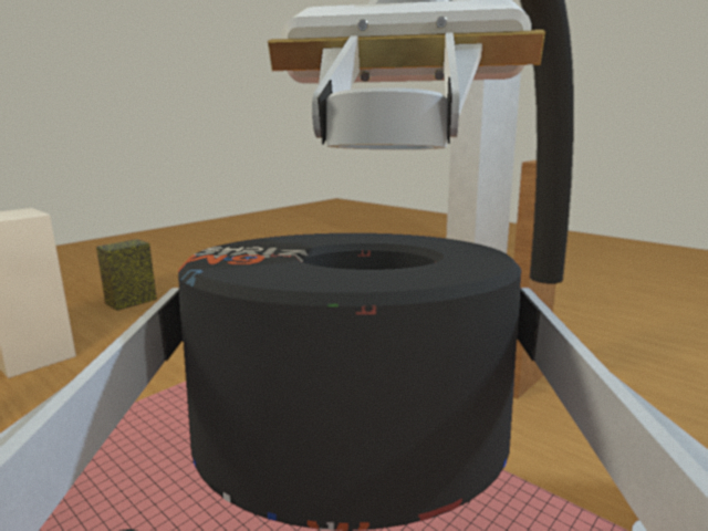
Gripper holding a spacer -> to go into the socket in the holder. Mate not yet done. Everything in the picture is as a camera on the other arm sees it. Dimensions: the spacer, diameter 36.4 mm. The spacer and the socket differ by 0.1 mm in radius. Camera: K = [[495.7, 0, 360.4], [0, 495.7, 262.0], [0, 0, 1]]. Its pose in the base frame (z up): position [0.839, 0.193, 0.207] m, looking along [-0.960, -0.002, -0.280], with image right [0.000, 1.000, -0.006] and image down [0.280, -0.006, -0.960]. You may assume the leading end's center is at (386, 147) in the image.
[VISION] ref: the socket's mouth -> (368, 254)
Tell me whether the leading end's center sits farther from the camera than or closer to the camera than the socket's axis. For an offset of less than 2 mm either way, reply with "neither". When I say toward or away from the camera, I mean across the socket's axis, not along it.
Farther

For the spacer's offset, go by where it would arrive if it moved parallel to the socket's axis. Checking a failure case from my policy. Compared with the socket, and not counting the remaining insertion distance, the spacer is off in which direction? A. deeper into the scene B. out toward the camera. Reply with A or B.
A

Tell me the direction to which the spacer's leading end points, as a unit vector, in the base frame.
[0.10, -0.02, -0.99]
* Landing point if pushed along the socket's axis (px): (385, 242)

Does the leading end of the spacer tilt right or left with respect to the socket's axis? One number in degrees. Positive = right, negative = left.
-0.7

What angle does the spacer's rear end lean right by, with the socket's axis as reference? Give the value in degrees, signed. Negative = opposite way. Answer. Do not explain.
0.7
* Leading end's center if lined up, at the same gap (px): (369, 144)

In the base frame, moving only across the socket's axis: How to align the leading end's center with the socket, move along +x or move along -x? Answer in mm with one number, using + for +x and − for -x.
22
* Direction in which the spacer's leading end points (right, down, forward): [-0.01, 0.98, 0.18]
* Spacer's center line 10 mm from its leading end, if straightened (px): (386, 113)
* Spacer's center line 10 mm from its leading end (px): (386, 113)

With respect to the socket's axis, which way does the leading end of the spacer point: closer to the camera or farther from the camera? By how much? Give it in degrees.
0.7 degrees closer

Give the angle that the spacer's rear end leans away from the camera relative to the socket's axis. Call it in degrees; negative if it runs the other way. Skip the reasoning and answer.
0.7
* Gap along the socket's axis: 29 mm
